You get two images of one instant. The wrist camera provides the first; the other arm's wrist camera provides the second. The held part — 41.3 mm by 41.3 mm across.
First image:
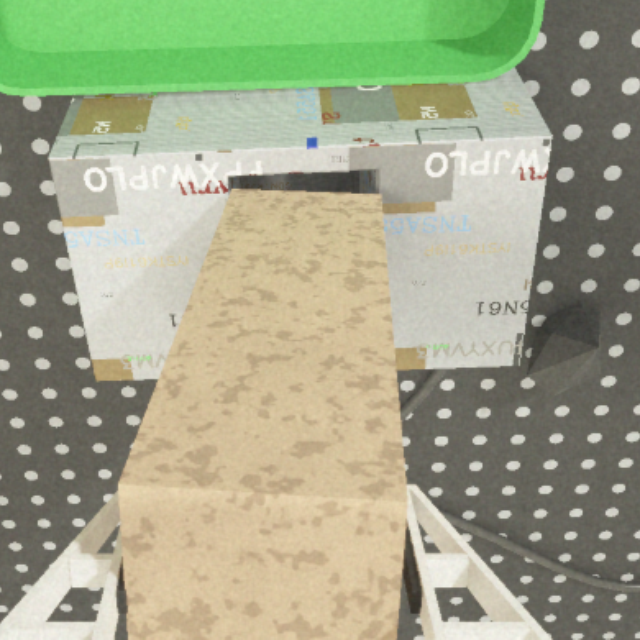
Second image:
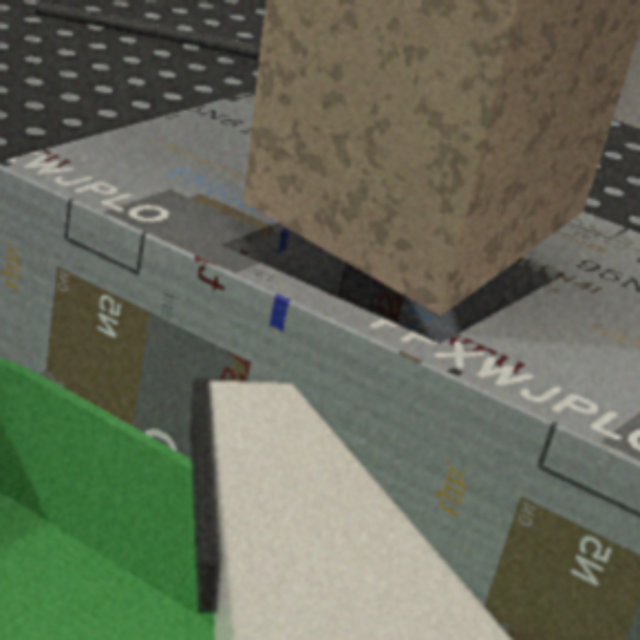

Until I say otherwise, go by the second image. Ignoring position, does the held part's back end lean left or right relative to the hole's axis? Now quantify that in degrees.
2° left
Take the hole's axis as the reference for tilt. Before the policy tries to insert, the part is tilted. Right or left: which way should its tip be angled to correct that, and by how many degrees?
Left, 2 degrees
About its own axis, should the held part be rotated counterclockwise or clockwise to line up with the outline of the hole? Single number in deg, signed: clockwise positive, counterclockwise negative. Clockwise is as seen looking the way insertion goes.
-3
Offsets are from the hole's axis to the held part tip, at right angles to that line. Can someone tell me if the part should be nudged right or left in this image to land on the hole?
It should be nudged left.
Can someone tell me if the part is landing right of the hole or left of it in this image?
It's landing right of it.
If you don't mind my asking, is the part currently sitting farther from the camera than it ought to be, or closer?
farther
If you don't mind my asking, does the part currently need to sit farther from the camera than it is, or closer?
closer
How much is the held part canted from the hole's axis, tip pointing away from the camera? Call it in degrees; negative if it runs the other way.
13
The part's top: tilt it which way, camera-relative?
Away from the camera.
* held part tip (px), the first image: (304, 260)
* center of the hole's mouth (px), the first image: (303, 236)
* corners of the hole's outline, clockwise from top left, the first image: (226, 178), (376, 171), (373, 290), (237, 296)
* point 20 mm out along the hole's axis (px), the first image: (305, 277)
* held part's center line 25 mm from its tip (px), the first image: (299, 297)
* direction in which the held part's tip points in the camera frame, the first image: [0.09, -0.38, 0.92]
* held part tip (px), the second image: (413, 207)
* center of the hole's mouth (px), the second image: (395, 260)
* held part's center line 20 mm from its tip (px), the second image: (436, 102)
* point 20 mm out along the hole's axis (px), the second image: (423, 149)
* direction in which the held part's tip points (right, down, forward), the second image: [-0.04, 0.68, 0.73]
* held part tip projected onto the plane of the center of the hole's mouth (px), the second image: (401, 258)
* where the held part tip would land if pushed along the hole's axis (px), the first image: (303, 241)
